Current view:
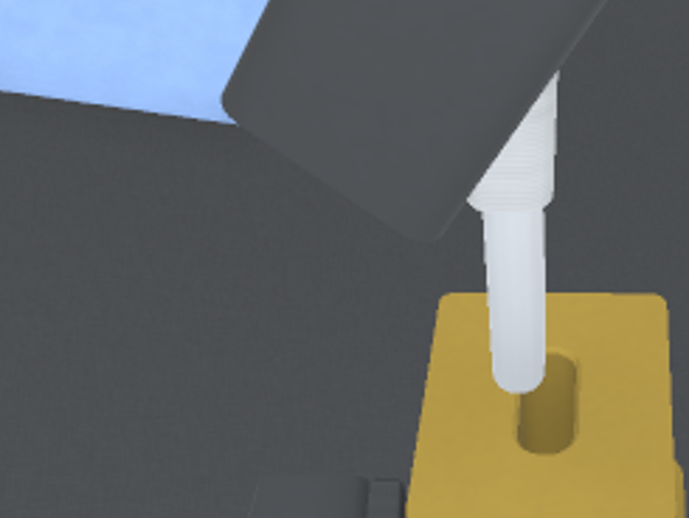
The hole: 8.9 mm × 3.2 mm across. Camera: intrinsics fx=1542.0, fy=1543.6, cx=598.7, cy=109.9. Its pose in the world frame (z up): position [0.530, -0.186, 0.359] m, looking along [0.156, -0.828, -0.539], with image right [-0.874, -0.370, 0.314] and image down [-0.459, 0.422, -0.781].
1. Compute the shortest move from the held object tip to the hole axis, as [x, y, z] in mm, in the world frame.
[-1.3, -0.5, 0.5]

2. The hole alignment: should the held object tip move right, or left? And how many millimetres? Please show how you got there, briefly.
Leading end at (520, 339), hole at (547, 398)
Gap along the axis ≈ 4.3 mm
Pushed straight in, it lands at (522, 397)
Its miss has a component of 25.4 px left
Scale that way ≈ 17.03 px/mm
Offset = 25.4 / 17.03 = 1.5 mm
Answer: right, 1.5 mm

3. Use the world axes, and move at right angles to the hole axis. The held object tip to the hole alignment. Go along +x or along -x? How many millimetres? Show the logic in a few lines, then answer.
Move right ≈ 1.5 mm, along [-0.85, -0.42, 0.31]
Move to the far side ≈ -0.2 mm, along [0.41, -0.91, -0.08]
x: 1.5 × -0.85 + -0.2 × 0.41 = -1.4 mm
Answer: -x, 1.4 mm

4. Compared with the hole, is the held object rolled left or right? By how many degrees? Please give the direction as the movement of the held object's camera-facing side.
right, 1 degree

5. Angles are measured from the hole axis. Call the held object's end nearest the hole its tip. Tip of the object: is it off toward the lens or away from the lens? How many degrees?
Away from the lens, 7°

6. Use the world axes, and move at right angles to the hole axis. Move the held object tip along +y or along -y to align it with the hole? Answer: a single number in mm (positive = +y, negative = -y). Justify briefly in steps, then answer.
Move right ≈ 1.5 mm, along [-0.85, -0.42, 0.31]
Move to the far side ≈ -0.2 mm, along [0.41, -0.91, -0.08]
y: 1.5 × -0.42 + -0.2 × -0.91 = -0.4 mm
Answer: -0.4

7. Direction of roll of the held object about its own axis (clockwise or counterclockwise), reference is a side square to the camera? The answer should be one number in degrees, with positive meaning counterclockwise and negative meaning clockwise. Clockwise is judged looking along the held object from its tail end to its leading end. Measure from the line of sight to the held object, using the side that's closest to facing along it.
-3

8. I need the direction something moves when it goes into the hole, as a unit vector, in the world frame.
[-0.31, -0.06, -0.95]

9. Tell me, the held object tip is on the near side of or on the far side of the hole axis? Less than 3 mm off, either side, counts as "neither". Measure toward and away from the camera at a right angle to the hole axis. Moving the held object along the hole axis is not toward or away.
neither
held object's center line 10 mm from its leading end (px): (514, 209)
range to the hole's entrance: 9.2 cm
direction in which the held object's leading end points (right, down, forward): [0.00, 0.79, 0.62]
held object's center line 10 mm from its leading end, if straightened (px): (516, 194)
